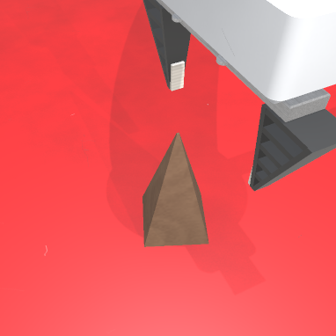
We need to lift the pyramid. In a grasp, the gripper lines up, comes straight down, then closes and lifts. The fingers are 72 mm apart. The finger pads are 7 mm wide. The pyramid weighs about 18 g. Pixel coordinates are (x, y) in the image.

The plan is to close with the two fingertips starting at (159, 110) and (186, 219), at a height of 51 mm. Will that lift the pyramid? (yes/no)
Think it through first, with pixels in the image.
Way in: clear.
The fingers overlap it by 14 mm from their tips.
Width at the pads: 8 mm
Once gripped, the pads press on it about 15° from head-on.
Weight: about 18 g
Center of mass: (174, 201), 2 mm horizontally from the middle of where it's gripped
The pads can hold that.
Answer: yes
